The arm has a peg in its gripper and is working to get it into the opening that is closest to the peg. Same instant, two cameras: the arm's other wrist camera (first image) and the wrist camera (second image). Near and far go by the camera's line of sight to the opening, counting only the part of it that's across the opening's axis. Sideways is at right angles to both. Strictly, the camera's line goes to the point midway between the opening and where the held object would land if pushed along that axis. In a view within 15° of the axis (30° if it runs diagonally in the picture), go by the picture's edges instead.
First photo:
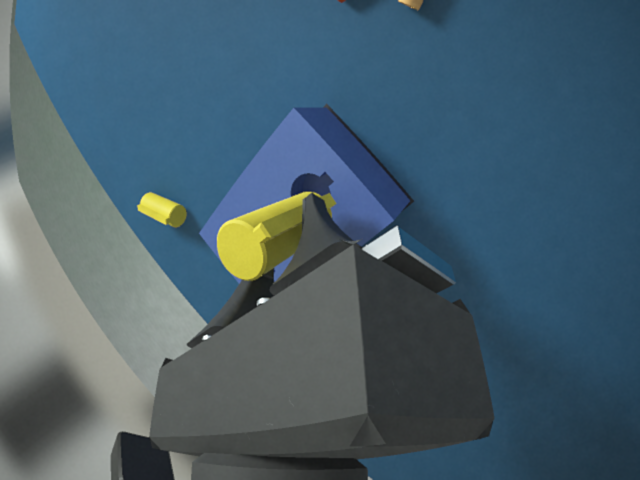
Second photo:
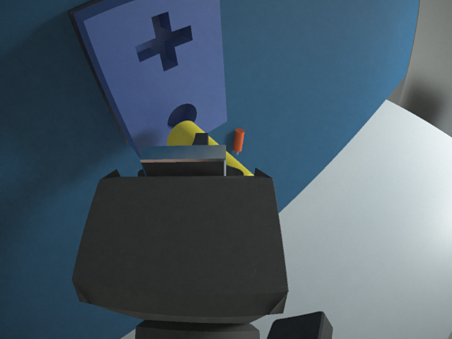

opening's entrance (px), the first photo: (310, 195)
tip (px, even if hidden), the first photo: (311, 214)
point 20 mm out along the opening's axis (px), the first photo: (289, 206)
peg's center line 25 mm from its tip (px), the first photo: (282, 229)
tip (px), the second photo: (180, 135)
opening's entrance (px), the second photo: (182, 118)
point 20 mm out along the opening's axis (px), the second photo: (200, 135)
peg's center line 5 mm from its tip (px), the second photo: (185, 139)
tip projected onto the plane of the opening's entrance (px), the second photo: (171, 125)
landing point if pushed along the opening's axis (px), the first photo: (322, 208)
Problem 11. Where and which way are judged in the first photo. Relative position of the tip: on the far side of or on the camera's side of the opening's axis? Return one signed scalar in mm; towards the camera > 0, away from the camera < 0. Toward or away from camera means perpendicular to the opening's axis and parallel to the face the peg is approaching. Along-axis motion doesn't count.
3
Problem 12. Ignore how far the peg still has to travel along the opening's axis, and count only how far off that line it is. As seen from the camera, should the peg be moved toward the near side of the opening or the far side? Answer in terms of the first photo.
far
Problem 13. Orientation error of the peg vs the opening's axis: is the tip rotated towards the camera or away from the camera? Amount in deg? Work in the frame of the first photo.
1° away
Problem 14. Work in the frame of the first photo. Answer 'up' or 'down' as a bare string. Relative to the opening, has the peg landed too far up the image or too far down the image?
down
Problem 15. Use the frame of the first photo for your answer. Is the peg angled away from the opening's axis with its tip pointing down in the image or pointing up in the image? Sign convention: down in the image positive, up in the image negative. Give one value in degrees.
2
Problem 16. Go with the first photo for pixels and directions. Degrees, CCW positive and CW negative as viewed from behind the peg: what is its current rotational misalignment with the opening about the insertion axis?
-6°
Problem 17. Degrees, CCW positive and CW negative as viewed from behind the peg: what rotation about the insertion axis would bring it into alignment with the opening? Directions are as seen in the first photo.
6°
